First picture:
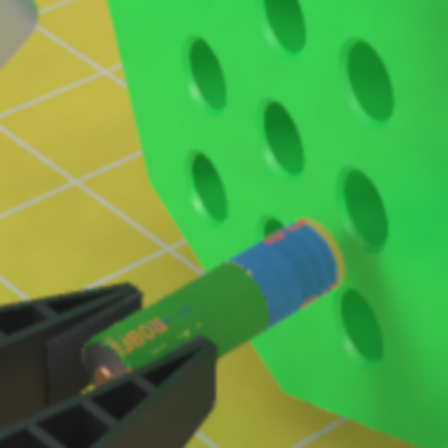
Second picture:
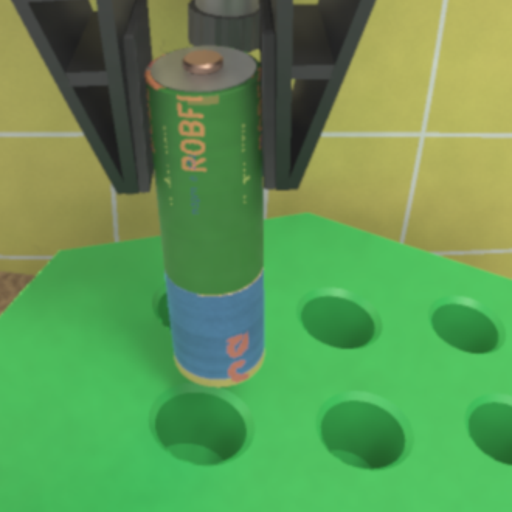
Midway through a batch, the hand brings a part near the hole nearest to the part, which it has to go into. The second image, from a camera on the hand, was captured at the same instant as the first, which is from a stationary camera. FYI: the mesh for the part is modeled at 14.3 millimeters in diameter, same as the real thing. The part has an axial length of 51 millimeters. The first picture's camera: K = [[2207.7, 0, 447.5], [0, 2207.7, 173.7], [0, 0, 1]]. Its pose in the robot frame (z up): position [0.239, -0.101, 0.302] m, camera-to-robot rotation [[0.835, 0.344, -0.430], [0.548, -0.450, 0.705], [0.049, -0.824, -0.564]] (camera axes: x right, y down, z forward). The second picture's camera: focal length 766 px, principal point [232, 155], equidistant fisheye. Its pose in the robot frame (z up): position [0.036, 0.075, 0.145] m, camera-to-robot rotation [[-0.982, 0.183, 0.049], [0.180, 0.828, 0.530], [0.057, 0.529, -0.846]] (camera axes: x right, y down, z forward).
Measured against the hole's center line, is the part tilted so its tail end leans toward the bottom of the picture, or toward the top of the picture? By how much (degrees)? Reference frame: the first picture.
Down, 8°
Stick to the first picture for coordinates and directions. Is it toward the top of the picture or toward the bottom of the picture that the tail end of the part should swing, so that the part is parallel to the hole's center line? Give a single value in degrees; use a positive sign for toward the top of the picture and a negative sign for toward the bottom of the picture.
8
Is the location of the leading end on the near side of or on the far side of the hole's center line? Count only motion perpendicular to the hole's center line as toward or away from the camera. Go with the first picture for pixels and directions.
Far side
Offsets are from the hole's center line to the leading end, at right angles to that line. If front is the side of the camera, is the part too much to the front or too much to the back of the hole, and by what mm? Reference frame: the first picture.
Too much to the back, 6 mm.
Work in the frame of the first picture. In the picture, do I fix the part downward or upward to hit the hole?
Fix it upward in the picture.
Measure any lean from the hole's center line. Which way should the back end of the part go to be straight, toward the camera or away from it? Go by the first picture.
Away from the camera, by 8°.
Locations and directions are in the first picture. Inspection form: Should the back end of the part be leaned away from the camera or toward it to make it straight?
The back end should be leaned 8° away from the camera.
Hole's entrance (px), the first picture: [361, 210]
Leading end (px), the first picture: [317, 253]
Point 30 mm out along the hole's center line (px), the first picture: [221, 263]
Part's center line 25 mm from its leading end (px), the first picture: [217, 312]
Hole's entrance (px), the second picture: [202, 422]
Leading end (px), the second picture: [219, 354]
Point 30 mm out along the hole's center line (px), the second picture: [233, 284]
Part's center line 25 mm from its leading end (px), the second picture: [212, 231]
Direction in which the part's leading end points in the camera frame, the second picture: [0.03, 0.85, 0.53]
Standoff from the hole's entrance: 8 mm
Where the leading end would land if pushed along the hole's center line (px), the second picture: [211, 387]
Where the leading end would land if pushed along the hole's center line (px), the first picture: [354, 238]
